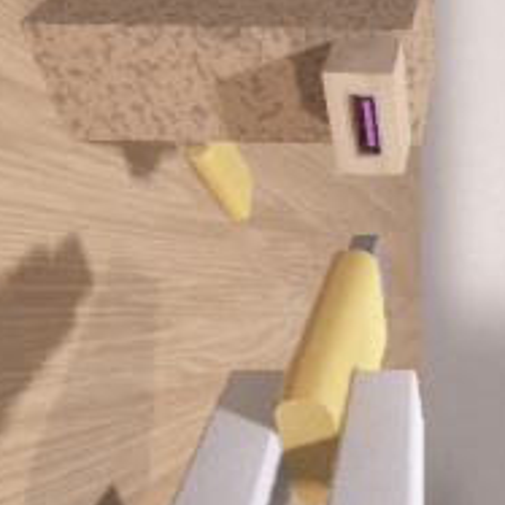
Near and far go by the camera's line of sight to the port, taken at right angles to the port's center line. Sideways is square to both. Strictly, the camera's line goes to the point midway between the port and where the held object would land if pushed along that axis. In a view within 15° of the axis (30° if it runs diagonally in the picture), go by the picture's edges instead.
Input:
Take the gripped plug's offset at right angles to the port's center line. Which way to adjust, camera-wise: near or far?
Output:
Near.
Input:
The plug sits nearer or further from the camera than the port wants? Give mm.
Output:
Further, 4.4 mm.
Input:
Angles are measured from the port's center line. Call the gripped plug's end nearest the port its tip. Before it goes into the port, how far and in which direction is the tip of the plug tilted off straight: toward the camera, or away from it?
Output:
8.2° away from the camera
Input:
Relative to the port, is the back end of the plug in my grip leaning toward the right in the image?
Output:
No
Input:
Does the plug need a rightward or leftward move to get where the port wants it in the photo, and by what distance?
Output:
Leftward, 7.3 mm
